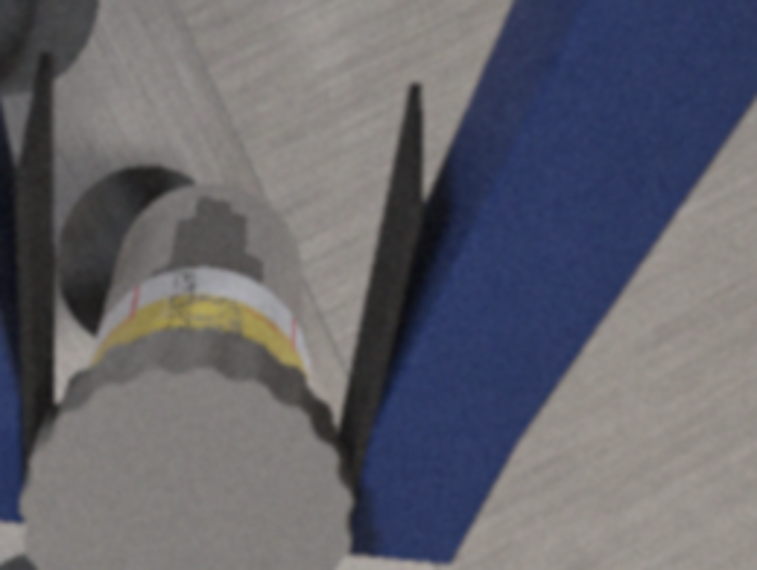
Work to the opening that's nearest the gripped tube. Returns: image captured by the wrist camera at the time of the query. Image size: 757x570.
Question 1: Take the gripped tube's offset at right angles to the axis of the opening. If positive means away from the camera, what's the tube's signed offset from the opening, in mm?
+4.0 mm
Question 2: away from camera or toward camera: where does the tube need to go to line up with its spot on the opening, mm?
toward camera, 4.0 mm
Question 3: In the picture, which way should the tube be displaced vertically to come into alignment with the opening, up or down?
Down
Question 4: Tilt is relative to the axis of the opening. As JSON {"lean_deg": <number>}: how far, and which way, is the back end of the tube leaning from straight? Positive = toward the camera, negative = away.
{"lean_deg": 17}
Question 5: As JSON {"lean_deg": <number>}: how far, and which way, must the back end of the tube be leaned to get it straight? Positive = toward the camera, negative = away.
{"lean_deg": -17}
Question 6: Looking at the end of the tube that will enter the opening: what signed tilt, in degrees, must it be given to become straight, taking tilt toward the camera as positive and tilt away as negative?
17°
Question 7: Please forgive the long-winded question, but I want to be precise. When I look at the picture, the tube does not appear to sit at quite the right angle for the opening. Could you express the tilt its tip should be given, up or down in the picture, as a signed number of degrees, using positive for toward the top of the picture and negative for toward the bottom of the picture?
-16°
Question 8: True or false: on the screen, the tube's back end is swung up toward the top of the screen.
False
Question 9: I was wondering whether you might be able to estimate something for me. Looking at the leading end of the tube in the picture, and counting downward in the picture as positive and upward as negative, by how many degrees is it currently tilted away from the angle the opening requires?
-16°
